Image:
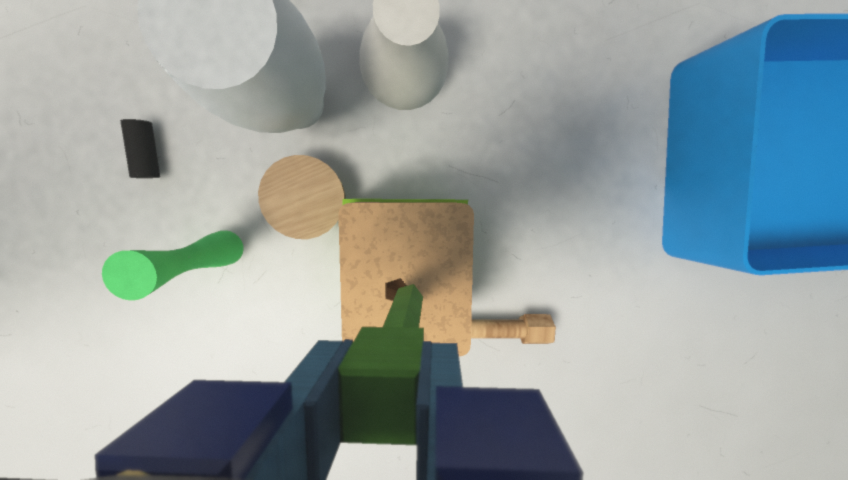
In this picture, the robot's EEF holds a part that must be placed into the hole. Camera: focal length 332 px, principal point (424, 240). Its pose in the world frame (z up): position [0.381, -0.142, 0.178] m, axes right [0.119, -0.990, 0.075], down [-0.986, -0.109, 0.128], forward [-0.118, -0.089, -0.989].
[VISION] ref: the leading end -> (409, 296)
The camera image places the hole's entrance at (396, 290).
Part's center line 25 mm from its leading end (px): (403, 317)
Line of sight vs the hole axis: 16°
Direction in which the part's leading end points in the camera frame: [0.04, -0.13, 0.99]
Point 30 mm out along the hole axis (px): (396, 314)
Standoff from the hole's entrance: 6.6 mm
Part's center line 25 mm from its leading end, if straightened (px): (411, 317)
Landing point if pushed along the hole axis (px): (409, 292)
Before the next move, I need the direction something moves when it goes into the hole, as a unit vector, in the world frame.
[0.00, 0.00, -1.00]
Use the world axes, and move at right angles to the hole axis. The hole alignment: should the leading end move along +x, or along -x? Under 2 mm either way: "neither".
neither
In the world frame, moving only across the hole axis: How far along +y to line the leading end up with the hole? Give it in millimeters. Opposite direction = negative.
5.5
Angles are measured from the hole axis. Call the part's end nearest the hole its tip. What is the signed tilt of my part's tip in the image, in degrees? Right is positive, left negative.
7°
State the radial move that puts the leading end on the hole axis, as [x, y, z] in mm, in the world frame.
[0.0, 5.5, 0.0]
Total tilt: 7°
